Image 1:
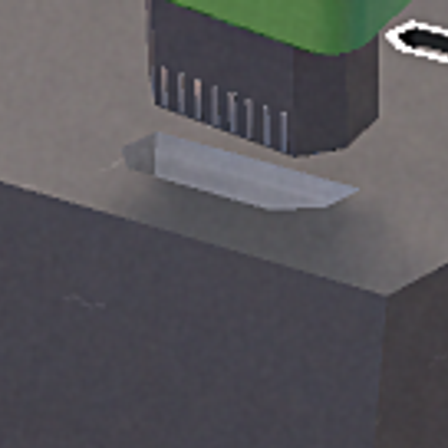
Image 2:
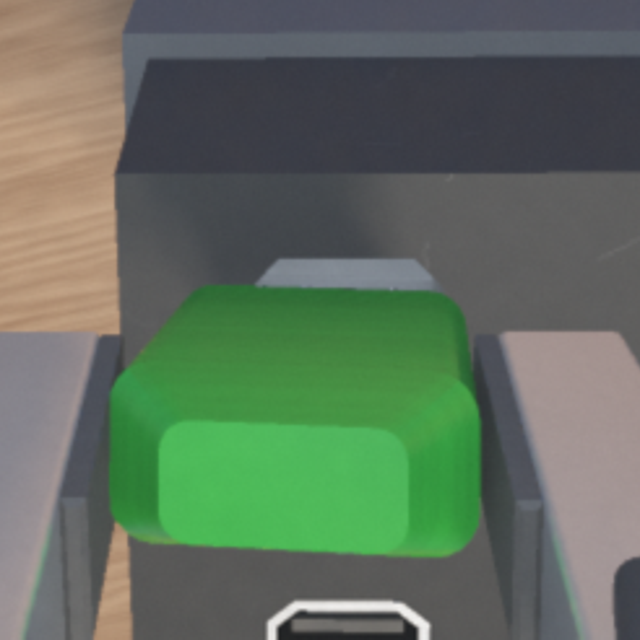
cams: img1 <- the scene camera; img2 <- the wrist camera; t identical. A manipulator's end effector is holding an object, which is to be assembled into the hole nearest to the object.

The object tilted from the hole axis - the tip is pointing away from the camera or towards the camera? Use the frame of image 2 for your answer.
away

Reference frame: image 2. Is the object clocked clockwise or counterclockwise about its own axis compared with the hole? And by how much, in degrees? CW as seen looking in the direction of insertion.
0°

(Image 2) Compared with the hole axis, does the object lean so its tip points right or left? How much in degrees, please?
4° right

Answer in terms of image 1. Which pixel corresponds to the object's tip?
(252, 108)

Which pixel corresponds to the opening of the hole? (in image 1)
(227, 174)

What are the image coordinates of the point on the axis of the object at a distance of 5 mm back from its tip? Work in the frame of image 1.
(250, 53)

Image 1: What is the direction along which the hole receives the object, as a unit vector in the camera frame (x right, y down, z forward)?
[-0.04, 0.88, 0.47]

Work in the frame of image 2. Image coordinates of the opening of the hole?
(346, 298)

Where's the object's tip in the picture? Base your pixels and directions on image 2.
(330, 327)

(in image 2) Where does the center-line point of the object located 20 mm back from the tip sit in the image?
(314, 380)

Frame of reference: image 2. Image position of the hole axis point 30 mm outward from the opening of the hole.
(361, 487)

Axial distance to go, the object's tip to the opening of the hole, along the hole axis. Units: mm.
5.6 mm

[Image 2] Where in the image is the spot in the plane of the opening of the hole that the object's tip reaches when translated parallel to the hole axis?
(328, 298)

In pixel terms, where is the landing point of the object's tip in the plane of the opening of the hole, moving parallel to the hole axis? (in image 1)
(247, 179)
